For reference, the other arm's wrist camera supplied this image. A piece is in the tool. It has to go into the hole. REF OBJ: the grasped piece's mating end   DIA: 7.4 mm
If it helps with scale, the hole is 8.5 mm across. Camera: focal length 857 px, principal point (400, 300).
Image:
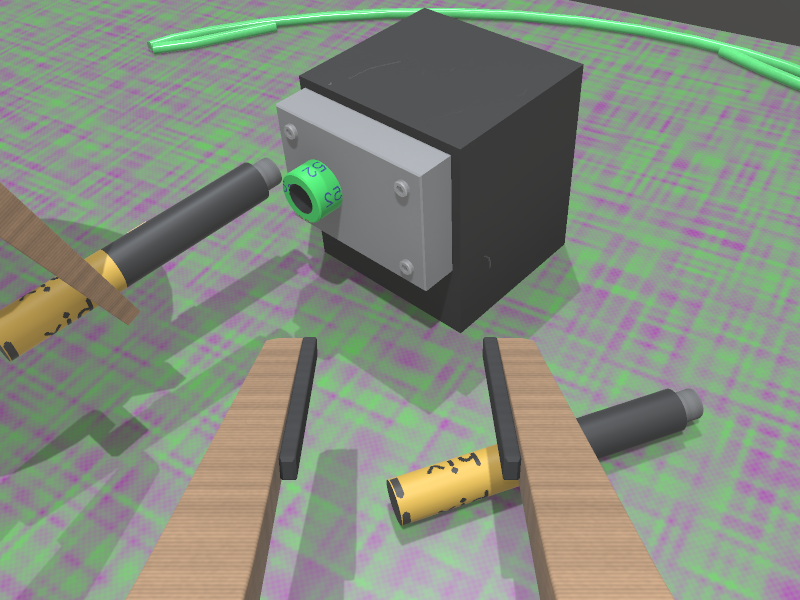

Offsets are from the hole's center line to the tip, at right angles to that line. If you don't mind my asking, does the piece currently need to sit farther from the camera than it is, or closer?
closer

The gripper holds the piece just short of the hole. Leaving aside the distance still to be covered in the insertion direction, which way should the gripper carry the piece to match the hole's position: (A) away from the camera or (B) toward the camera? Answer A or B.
B

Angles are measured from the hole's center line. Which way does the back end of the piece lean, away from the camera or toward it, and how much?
Away from the camera, 4 degrees.

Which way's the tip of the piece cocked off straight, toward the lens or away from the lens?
Toward

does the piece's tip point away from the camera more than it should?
no

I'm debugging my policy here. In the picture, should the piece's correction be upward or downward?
Downward
